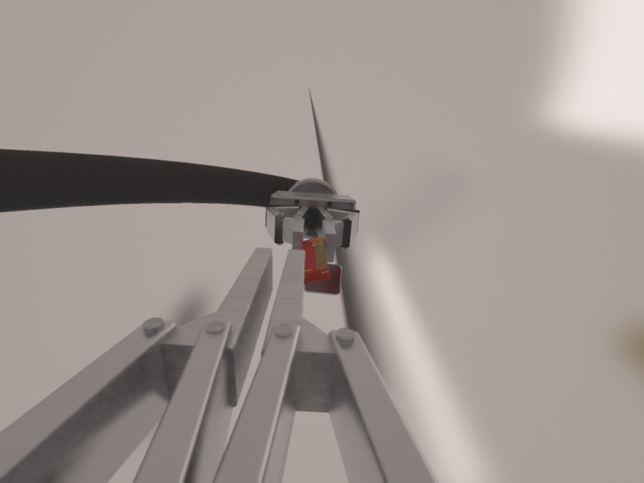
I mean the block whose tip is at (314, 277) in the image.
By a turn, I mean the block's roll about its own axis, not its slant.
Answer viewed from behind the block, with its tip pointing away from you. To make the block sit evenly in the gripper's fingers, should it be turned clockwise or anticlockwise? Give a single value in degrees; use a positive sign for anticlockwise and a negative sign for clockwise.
+17.2
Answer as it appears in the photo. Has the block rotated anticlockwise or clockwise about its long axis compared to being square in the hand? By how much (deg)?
Anticlockwise, 17.2 degrees
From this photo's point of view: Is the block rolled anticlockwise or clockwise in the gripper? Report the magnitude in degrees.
Anticlockwise, 17.2 degrees
